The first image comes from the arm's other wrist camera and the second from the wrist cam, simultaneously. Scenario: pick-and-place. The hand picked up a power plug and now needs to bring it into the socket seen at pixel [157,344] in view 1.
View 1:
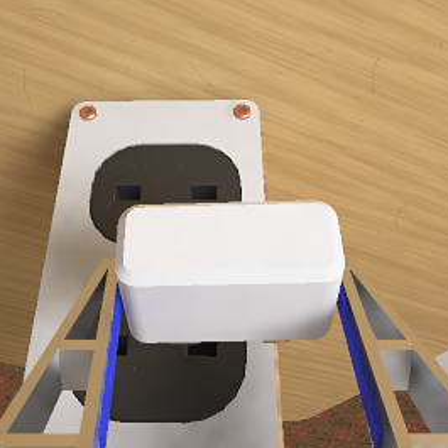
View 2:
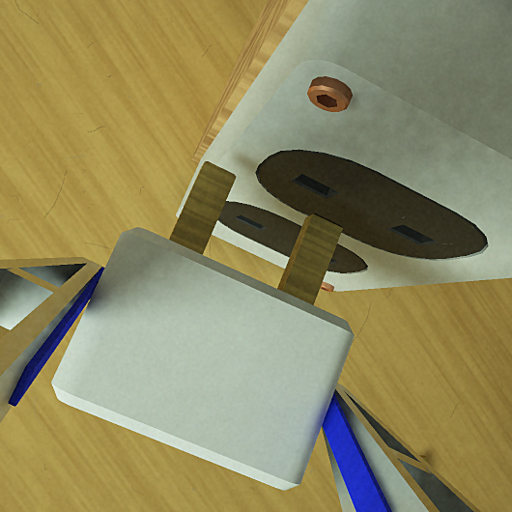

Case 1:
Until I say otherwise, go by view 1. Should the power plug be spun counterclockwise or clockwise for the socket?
Clockwise
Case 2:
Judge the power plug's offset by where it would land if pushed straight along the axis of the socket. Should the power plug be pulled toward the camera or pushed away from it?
pushed
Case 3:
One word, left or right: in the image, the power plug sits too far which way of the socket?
right
